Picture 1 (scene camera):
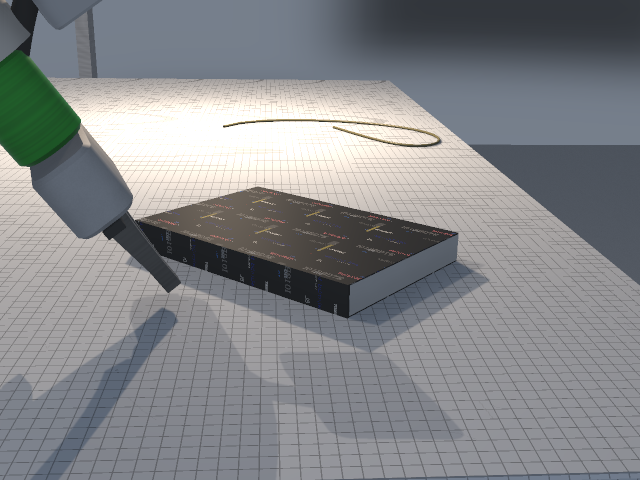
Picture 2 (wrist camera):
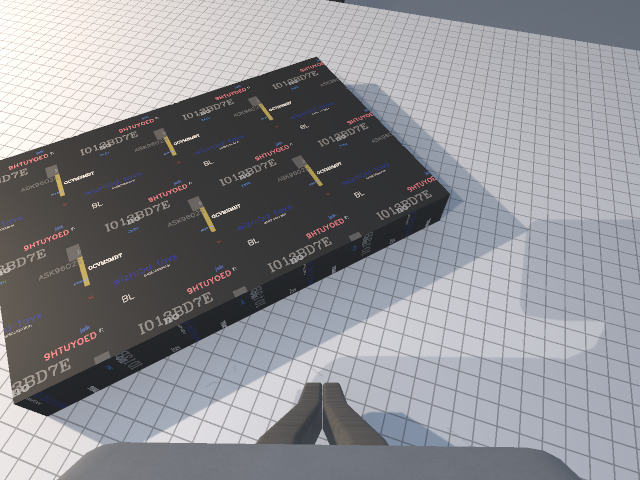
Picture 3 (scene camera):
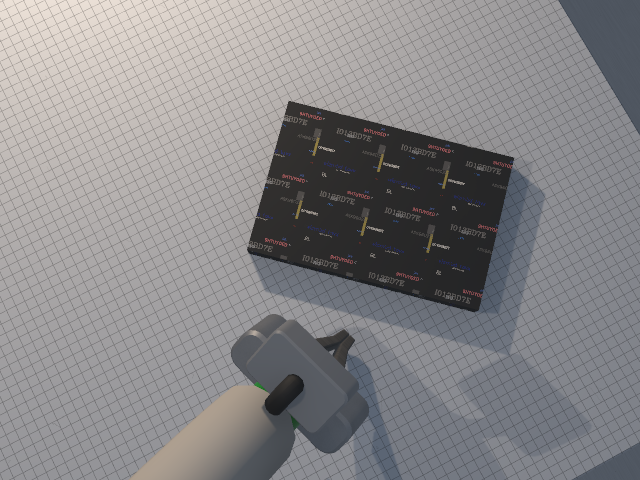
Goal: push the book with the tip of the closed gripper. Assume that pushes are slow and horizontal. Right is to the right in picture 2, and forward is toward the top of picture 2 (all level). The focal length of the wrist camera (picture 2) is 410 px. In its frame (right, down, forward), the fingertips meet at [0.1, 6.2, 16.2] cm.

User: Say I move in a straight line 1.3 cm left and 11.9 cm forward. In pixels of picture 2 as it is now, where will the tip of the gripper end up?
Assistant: [298, 173]

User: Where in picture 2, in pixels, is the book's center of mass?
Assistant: [214, 193]

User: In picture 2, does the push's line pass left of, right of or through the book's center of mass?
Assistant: Right of it

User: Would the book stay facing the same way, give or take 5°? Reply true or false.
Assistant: false

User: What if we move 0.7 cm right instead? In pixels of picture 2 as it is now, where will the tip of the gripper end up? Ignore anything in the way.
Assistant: [339, 396]

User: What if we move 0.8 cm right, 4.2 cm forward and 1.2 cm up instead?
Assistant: [341, 287]
